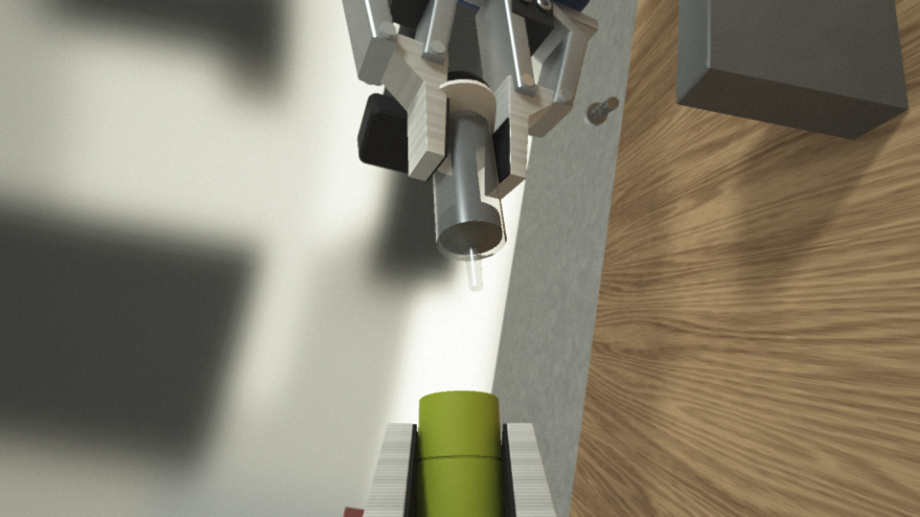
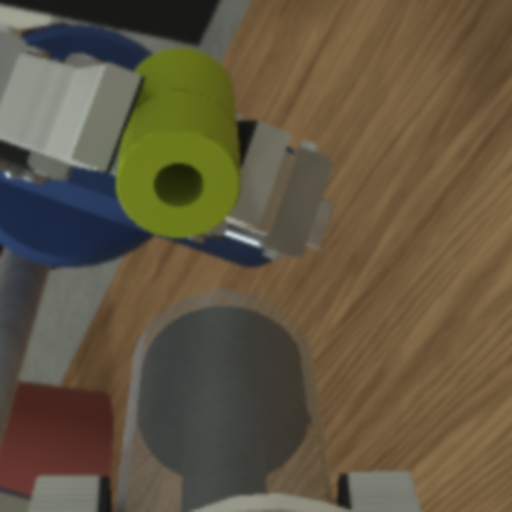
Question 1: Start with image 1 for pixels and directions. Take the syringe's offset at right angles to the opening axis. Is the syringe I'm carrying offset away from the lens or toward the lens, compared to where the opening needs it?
It's offset away from the lens.

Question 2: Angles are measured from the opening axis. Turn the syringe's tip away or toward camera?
away

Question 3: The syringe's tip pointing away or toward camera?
toward

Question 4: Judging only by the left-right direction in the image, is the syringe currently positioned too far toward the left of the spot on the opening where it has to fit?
No

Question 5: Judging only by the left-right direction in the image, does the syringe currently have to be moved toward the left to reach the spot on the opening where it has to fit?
Yes

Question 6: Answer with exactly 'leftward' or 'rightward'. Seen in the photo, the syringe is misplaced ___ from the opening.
rightward

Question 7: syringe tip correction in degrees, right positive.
-3.1

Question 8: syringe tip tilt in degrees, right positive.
3.1

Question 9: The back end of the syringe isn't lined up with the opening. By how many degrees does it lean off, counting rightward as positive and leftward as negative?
-3.1°
